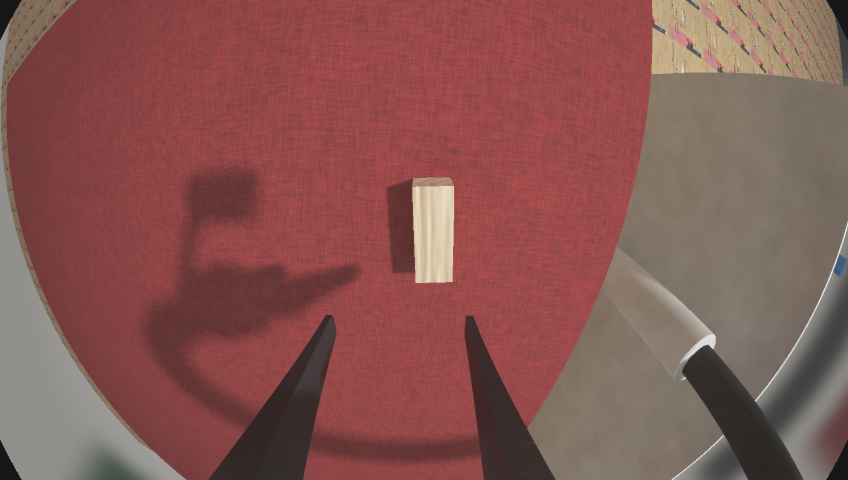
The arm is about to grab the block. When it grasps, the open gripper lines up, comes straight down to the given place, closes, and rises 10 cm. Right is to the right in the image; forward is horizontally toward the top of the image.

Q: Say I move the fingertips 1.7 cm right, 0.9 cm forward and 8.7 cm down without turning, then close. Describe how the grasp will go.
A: It's held firmly, and lifts cleanly.

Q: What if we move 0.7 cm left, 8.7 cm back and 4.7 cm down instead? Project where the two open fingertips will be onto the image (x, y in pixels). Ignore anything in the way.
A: (362, 371) and (438, 372)

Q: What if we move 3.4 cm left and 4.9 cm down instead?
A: (301, 267) and (393, 268)
